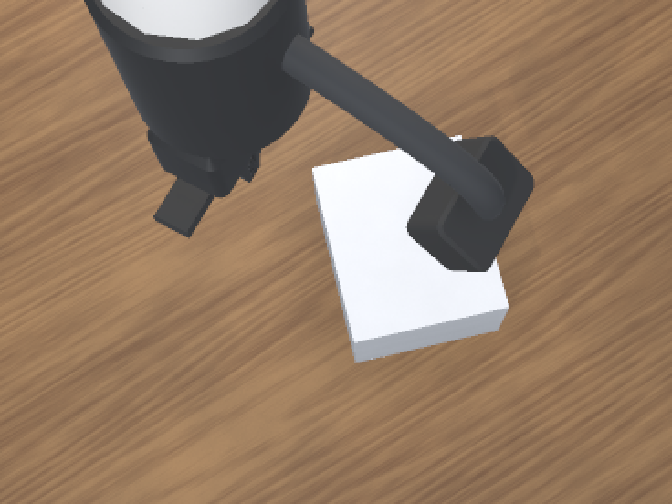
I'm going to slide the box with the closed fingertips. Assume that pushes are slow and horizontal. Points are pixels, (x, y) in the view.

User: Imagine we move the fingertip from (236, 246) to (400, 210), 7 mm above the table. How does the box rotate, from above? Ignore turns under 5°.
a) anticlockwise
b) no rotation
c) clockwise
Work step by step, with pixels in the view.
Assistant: In the view, it goes mostly right.
The center of mass is at (407, 251). Projected to the push's height, it's at (406, 260).
The push's line passes above the center of mass.
Pushing right, above the center of mass, turns it clockwise.
Answer: c
